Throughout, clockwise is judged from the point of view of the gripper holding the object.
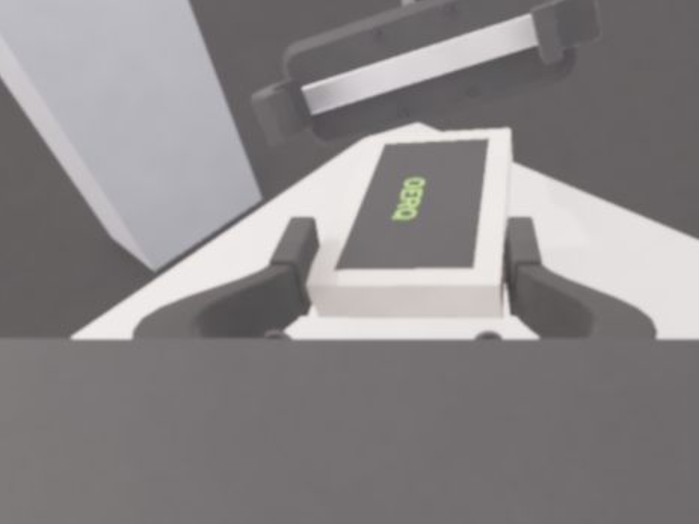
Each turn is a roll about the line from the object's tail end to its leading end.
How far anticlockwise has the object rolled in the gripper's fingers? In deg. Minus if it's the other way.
7
